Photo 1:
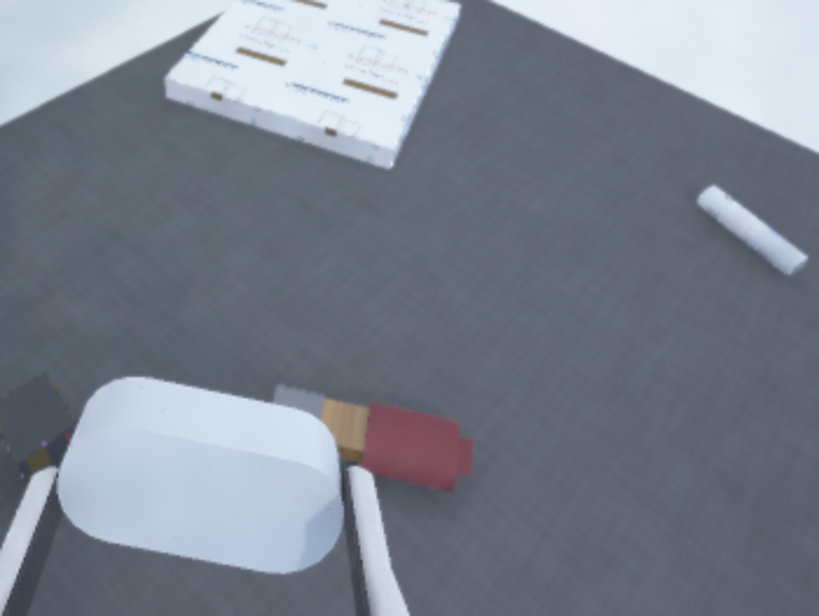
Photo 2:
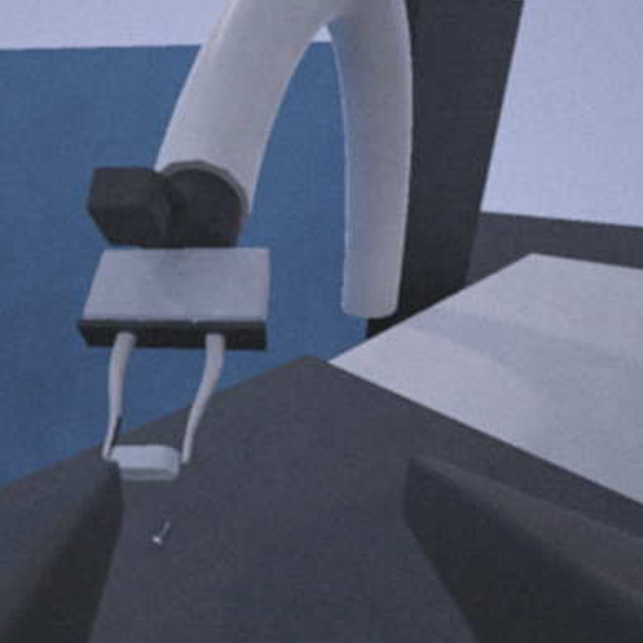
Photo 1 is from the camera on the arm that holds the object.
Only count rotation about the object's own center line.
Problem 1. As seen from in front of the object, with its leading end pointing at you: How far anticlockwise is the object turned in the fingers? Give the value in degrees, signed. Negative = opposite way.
13
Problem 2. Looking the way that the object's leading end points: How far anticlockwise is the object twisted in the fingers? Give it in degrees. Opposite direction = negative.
-13
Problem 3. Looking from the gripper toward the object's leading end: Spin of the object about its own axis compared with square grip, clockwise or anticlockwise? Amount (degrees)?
13 degrees clockwise
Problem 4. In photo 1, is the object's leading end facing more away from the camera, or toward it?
Away
